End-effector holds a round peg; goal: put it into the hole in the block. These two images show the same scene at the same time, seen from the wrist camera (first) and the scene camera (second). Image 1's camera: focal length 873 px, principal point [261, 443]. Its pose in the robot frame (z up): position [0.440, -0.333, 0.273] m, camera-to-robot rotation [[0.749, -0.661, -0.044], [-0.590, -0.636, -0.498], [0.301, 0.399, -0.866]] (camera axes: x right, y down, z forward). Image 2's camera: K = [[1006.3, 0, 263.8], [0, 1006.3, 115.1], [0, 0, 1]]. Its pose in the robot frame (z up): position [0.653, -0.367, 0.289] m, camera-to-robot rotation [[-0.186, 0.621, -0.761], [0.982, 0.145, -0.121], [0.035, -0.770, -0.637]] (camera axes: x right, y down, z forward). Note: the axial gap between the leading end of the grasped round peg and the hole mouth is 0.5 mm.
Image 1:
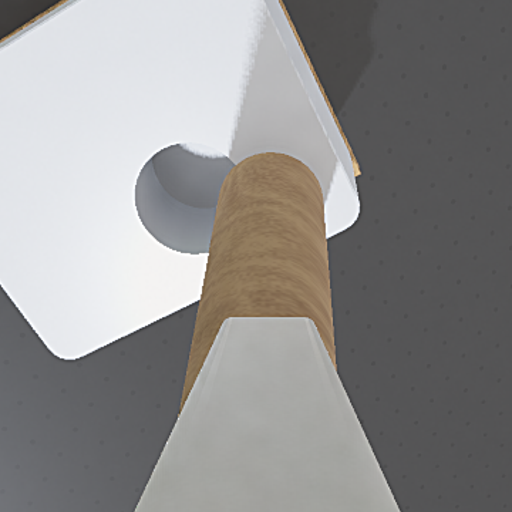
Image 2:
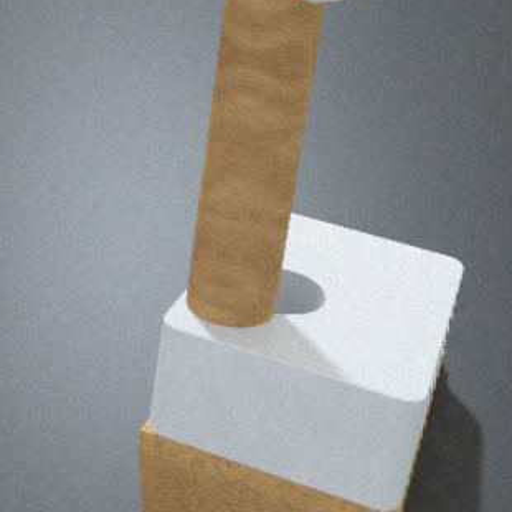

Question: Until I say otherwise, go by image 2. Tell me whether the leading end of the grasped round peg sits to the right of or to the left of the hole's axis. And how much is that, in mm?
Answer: 13.2 mm left
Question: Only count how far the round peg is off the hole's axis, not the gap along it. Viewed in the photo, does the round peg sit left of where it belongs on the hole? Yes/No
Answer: Yes
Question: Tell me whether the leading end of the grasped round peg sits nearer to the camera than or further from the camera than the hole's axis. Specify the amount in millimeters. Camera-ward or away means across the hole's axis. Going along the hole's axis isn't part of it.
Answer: 14.2 mm nearer
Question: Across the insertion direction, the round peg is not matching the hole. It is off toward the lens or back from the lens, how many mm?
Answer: Toward the lens, 14.2 mm.
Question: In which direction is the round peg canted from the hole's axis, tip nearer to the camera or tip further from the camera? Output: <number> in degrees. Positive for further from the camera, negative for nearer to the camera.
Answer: -1
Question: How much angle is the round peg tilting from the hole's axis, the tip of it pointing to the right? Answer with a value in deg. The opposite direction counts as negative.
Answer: +1
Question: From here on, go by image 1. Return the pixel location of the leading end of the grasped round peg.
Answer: [270, 204]
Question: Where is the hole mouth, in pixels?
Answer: [191, 200]
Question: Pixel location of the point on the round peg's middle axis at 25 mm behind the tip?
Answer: [268, 247]
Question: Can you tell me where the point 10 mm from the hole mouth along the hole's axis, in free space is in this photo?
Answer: [187, 215]
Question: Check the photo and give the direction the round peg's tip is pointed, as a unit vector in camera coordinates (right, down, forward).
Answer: [0.03, -0.60, 0.80]
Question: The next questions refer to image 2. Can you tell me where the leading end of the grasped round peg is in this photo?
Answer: [230, 304]
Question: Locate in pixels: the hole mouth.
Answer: [279, 290]
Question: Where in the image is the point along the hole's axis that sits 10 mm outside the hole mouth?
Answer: [285, 260]
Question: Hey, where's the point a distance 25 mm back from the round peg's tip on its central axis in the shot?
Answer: [242, 223]
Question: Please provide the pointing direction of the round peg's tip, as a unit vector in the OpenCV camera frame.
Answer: [-0.14, 0.94, 0.30]
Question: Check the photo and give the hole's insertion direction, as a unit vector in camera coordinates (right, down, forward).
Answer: [-0.16, 0.93, 0.32]
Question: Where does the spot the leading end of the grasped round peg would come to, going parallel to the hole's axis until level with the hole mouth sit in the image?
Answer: [230, 305]
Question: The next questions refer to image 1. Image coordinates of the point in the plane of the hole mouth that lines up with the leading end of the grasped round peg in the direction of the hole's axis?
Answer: [271, 204]
